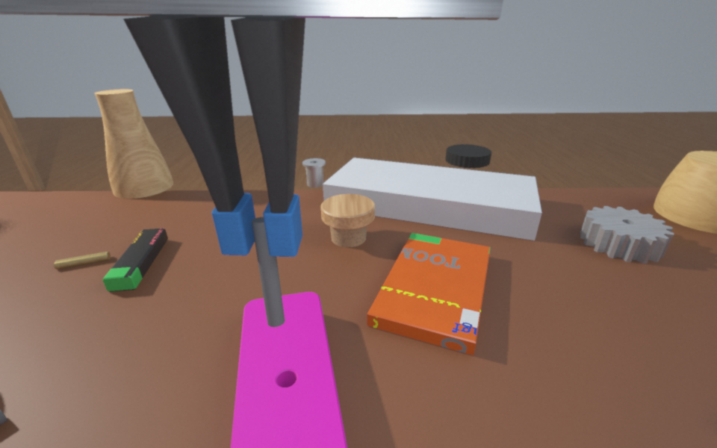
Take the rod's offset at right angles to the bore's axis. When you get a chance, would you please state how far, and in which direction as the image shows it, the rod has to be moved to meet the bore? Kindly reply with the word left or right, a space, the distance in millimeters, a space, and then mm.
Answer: right 0.7 mm
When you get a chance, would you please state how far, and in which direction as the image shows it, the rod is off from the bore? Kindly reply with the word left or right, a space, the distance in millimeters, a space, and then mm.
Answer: left 0.7 mm
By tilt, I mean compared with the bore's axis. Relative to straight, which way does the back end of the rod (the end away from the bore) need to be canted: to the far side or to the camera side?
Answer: Camera side
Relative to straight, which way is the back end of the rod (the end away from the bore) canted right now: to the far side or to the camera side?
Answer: Far side
